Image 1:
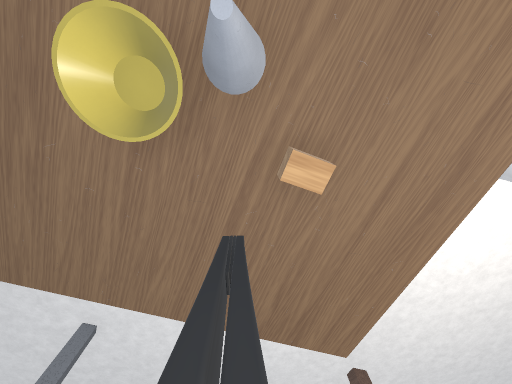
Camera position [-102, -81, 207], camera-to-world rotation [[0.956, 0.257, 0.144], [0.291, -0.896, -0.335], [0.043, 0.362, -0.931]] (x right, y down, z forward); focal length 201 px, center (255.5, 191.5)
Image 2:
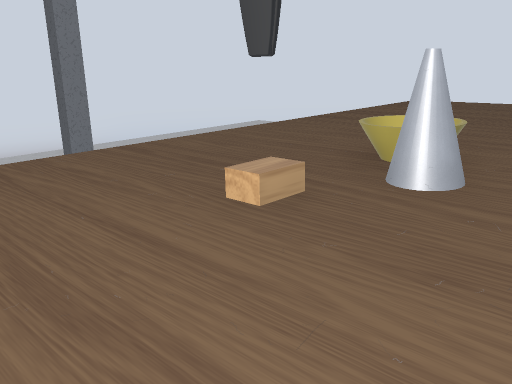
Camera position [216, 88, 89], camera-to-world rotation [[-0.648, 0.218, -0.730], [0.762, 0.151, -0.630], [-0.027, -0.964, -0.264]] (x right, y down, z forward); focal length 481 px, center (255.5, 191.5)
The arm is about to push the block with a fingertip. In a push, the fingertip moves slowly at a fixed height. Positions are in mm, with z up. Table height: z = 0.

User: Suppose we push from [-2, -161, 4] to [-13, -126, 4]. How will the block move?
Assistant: It slides, and turns counterclockwise by about 25° (seen from above).
